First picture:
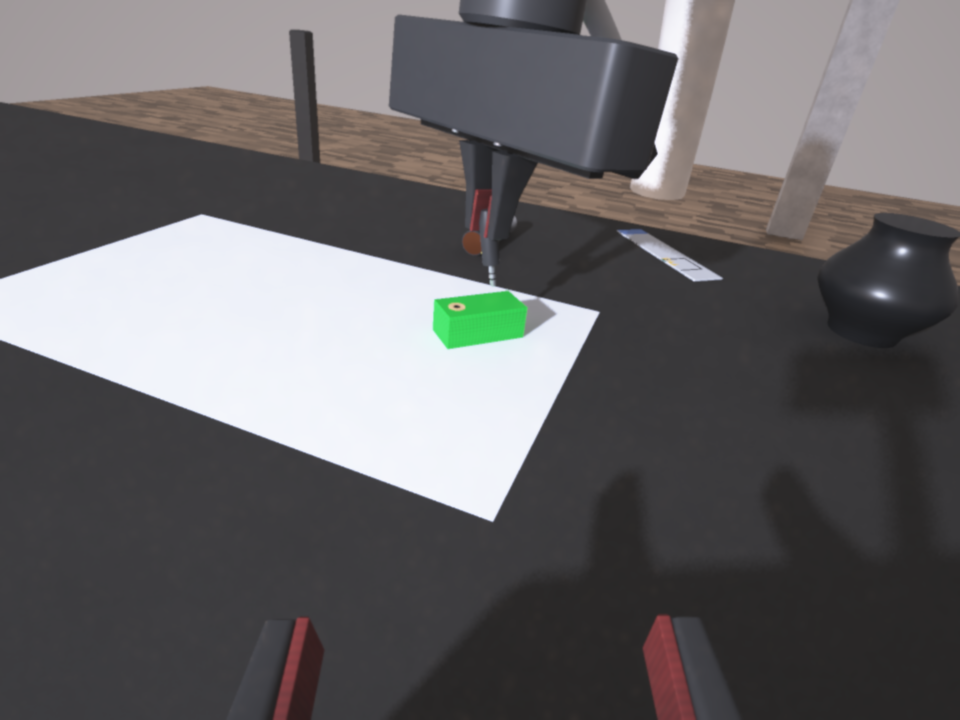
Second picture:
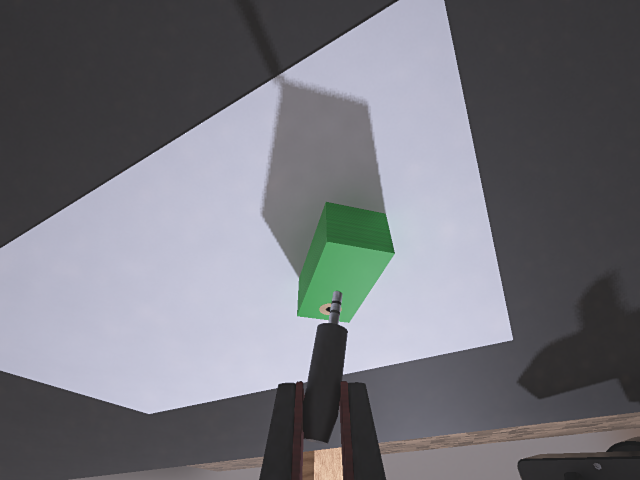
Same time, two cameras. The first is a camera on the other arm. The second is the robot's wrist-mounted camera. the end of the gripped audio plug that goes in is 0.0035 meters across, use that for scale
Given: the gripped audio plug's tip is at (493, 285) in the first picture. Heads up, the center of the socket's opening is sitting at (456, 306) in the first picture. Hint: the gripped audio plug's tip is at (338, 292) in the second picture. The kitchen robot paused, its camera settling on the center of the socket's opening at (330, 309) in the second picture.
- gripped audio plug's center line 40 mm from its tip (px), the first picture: (487, 219)
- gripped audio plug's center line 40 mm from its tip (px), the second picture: (319, 418)
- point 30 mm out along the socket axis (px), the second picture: (332, 380)
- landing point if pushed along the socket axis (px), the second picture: (337, 273)
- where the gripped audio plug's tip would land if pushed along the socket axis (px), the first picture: (491, 298)
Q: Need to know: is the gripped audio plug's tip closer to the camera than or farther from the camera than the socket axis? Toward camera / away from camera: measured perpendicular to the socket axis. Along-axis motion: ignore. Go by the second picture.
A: closer
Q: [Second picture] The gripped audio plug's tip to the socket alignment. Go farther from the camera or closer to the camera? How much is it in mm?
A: farther, 26 mm
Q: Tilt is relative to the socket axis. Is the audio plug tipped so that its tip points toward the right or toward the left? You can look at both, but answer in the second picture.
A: Its tip points toward the right.
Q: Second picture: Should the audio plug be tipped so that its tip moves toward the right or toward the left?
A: Its tip should move toward the left.
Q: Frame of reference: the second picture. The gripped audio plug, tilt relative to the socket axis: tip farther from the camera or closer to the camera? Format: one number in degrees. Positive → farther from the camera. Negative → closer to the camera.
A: -5
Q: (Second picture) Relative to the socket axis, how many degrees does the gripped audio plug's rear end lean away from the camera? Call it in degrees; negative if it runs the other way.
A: 5
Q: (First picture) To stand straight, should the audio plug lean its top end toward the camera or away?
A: toward
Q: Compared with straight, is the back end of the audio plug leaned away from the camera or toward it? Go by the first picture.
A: Away from the camera
